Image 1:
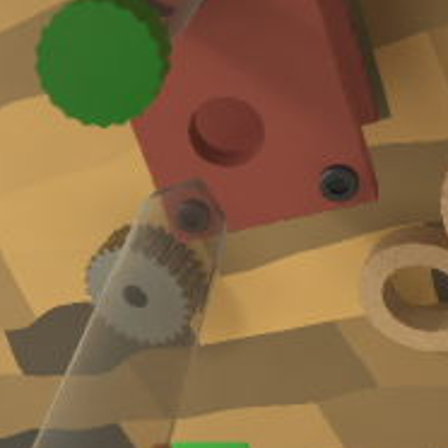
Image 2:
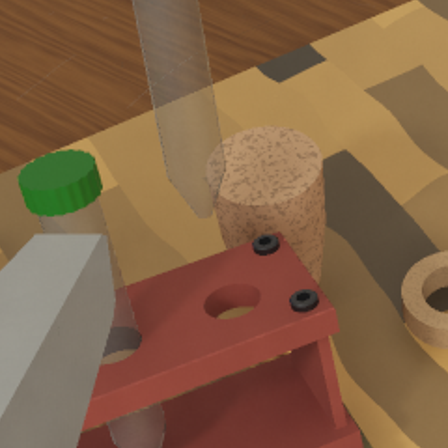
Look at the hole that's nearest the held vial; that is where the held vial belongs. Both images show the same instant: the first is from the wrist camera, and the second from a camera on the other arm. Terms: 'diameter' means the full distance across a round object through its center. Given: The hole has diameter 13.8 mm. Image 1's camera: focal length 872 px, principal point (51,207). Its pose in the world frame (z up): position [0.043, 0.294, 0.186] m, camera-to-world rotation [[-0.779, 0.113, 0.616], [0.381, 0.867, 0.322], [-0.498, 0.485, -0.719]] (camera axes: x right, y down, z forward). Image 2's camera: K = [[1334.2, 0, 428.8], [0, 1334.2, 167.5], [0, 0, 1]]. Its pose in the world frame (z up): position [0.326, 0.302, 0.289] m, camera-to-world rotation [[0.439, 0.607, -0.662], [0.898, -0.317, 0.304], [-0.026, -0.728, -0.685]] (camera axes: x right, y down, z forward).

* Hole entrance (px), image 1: (225,132)
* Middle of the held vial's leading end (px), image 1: (196,187)
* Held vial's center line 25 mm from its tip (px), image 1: (163,277)
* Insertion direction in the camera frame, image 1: [0.31, -0.45, 0.84]
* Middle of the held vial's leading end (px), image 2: (204,214)
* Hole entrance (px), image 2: (232,300)
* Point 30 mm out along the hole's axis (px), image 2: (205,195)
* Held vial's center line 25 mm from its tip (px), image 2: (187,118)
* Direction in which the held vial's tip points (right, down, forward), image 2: [0.07, 0.85, 0.52]
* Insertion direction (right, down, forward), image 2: [0.12, 0.85, 0.52]
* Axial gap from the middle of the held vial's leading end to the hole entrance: 25.6 mm
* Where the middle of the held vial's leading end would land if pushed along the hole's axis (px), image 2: (227,304)
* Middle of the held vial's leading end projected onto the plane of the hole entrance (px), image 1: (220,126)
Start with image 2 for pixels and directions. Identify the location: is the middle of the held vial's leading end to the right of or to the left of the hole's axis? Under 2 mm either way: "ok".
ok
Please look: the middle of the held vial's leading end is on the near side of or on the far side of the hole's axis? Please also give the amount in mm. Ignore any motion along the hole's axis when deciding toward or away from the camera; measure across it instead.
Near side, 0.8 mm
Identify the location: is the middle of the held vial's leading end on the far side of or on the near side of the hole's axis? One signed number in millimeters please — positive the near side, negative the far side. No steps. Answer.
0.8
